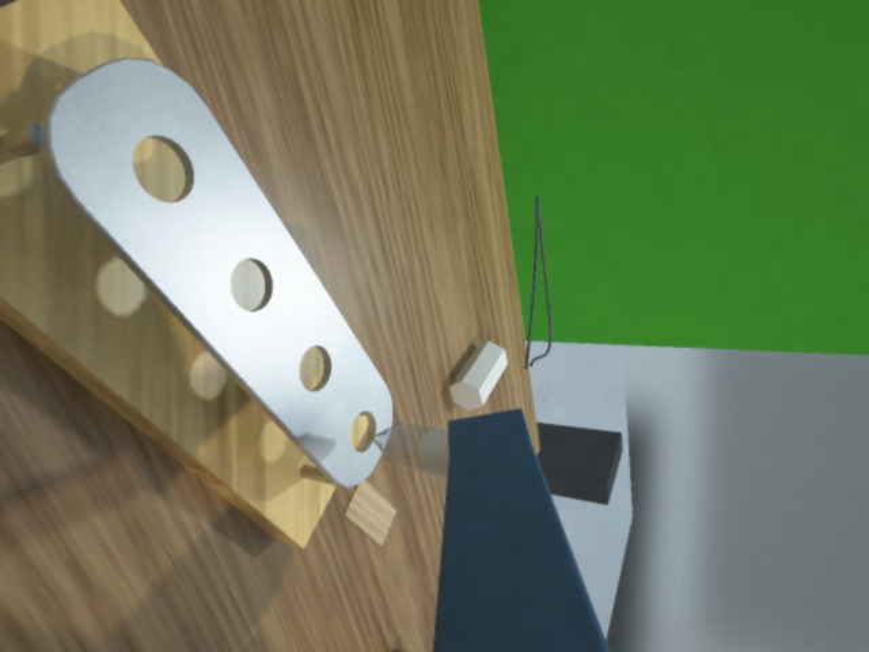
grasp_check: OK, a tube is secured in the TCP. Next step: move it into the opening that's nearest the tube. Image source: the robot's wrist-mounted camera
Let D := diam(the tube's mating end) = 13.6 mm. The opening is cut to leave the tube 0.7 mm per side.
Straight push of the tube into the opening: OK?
Not yet. Swing the tube's back end 17° away from the camera, pivoting on its leading end. Shift the tube 1.7 mm up in the image and 7.1 mm away from the camera. Then guide it straight in.
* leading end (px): [377, 438]
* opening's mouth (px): [363, 431]
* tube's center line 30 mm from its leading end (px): [439, 451]
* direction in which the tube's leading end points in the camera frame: [-0.69, 0.03, 0.72]
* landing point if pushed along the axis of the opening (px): [351, 434]
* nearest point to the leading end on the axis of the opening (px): [389, 435]
